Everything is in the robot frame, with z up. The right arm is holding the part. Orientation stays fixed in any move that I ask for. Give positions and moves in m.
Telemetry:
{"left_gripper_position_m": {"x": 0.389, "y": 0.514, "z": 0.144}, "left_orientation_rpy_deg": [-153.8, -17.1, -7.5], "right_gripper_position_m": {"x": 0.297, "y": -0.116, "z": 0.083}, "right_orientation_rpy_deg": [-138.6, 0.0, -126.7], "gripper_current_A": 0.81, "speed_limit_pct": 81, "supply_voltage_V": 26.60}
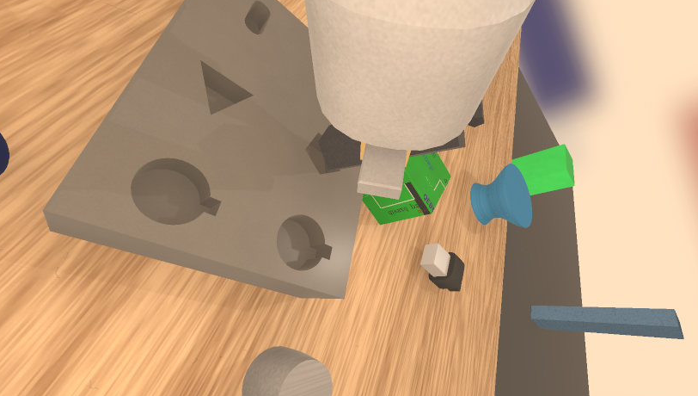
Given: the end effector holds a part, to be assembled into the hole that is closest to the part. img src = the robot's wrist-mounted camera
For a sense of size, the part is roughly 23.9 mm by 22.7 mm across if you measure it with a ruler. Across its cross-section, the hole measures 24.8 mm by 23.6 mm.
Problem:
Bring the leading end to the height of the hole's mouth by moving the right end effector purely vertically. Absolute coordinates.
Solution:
{"x": 0.297, "y": -0.116, "z": 0.069}
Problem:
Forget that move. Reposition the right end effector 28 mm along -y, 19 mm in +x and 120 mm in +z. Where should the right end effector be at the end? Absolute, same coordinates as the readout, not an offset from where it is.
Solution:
{"x": 0.316, "y": -0.144, "z": 0.203}
